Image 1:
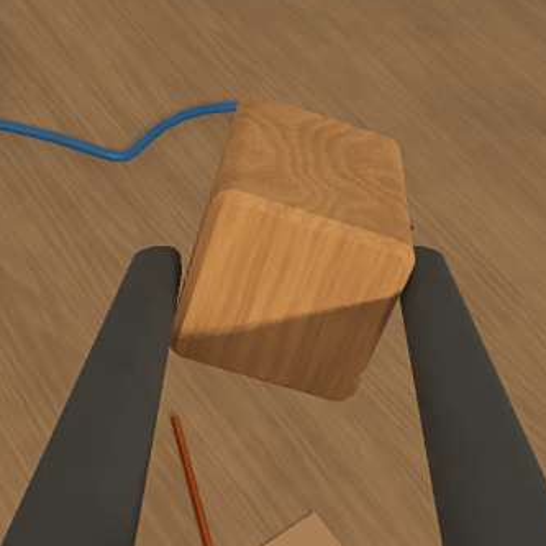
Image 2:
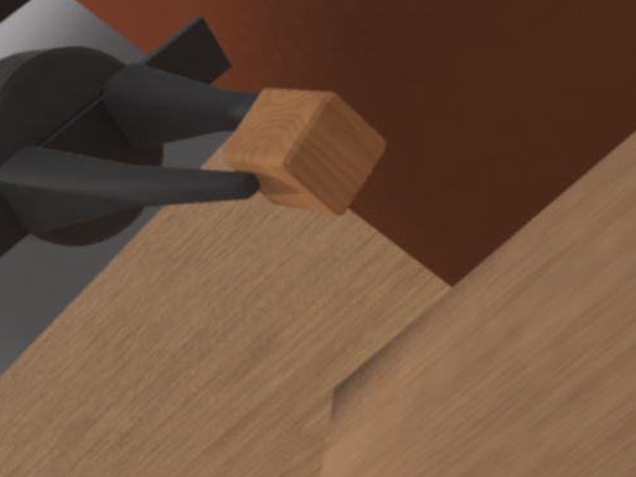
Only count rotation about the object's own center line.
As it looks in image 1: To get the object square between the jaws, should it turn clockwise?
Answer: No
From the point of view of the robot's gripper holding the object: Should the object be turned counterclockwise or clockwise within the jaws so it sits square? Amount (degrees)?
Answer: 18° counterclockwise
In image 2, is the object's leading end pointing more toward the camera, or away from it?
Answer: Toward
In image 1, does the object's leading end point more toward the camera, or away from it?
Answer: Away
